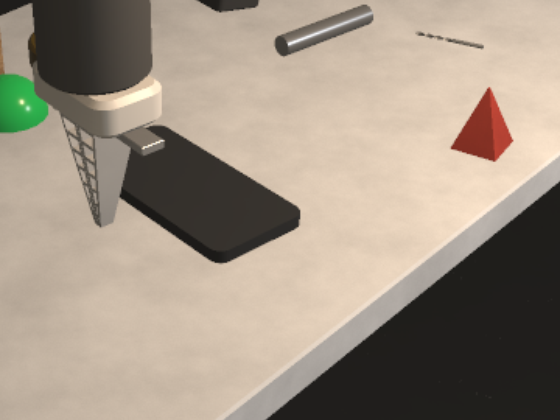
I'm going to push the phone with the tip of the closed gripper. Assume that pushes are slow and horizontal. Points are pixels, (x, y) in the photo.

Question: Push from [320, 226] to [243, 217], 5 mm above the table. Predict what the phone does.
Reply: It slides, and turns clockwise by about 10° (seen from above).

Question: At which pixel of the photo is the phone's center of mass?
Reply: [186, 188]

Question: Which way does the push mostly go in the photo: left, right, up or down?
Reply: left
